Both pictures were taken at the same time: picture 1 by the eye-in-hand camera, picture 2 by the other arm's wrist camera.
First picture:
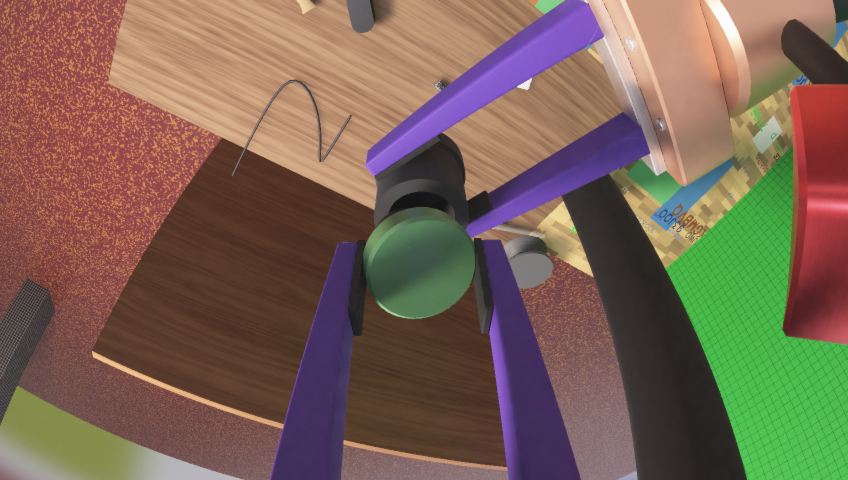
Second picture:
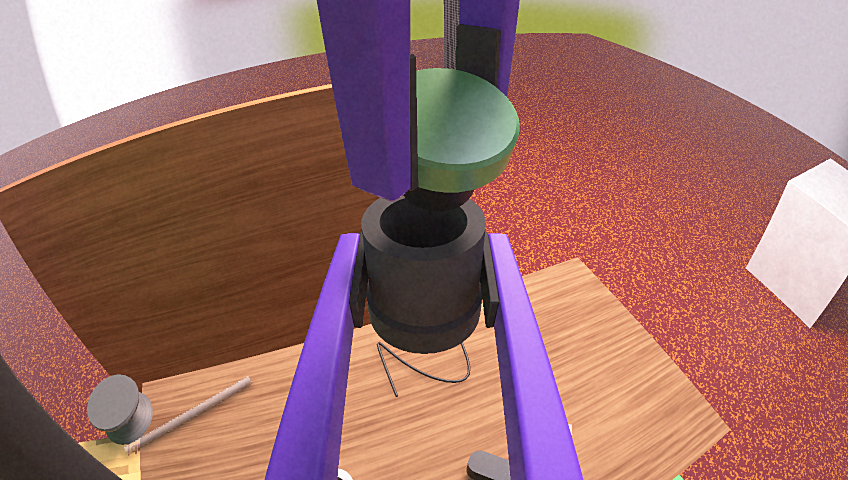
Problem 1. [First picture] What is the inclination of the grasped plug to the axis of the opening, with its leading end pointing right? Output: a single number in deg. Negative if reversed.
-14.3
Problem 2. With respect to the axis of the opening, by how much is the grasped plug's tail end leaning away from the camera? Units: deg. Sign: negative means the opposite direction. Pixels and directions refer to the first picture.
-17.5
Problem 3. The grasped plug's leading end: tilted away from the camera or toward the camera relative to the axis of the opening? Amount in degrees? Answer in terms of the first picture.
Away, 17.5°
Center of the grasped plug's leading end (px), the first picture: x=404, y=238
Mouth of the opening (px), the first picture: x=421, y=219
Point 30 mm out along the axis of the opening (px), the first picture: x=422, y=279
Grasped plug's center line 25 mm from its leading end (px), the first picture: x=423, y=270
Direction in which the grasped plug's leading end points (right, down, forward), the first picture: [-0.27, -0.39, 0.88]
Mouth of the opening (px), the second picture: x=423, y=219
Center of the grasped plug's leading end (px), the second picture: x=436, y=178
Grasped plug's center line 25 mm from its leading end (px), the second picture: x=447, y=112
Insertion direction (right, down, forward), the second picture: [0.01, 0.78, 0.63]
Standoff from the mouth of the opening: 10.5 mm
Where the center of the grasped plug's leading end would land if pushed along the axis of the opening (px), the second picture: x=435, y=209
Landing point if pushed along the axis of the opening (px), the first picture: x=404, y=219
